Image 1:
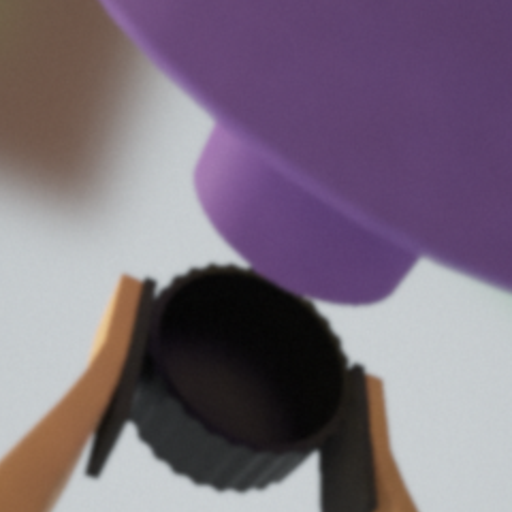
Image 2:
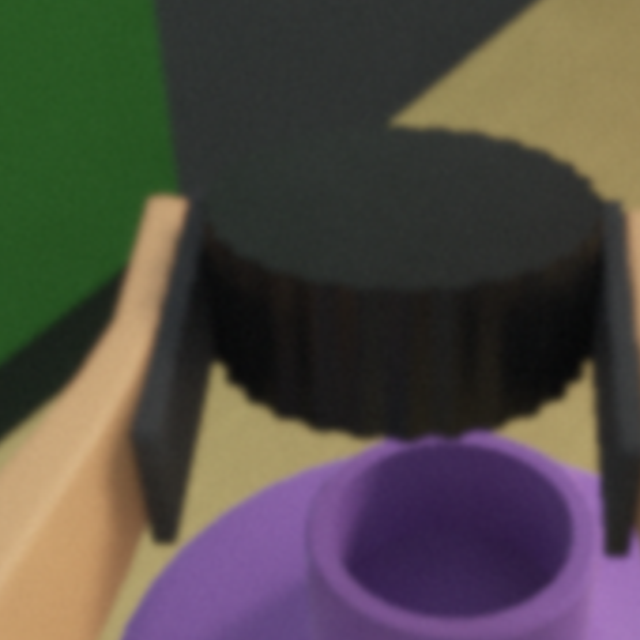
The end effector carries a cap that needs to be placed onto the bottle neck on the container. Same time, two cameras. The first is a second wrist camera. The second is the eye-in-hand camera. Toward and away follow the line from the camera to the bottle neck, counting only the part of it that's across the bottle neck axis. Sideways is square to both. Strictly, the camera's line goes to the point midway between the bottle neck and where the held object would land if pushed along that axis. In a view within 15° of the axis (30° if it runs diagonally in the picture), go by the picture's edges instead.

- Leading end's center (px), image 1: (255, 354)
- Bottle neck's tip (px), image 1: (300, 222)
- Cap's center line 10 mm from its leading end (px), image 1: (230, 386)
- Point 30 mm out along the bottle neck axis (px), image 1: (210, 369)
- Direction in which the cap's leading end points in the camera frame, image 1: [0.41, -0.45, -0.79]
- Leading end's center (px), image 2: (403, 338)
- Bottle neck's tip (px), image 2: (452, 525)
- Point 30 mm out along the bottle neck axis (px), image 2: (459, 291)
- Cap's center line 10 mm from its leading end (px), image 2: (403, 240)
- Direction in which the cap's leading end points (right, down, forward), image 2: [-0.01, 0.84, 0.54]
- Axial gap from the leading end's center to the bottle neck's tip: 24.1 mm
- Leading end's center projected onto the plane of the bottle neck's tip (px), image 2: (404, 520)
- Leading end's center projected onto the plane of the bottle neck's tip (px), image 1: (333, 236)

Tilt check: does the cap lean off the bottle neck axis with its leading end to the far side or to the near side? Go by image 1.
Near side

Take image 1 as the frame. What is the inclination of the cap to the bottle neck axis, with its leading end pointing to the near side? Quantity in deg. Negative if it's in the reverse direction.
8.8

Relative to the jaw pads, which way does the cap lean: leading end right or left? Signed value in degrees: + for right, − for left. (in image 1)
-0.1

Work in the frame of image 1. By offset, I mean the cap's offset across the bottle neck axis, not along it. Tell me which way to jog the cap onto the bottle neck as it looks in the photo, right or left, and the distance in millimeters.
Left, 4.6 millimeters

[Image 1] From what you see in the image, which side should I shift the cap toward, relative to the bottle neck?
The left

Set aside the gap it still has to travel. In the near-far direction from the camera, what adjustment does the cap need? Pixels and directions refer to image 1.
Move it nearer the camera.

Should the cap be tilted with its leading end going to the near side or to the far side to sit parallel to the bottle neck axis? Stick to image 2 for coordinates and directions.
Far side

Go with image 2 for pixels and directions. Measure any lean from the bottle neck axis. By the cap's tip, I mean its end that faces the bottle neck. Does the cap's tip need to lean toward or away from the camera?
It needs to lean away from the camera.
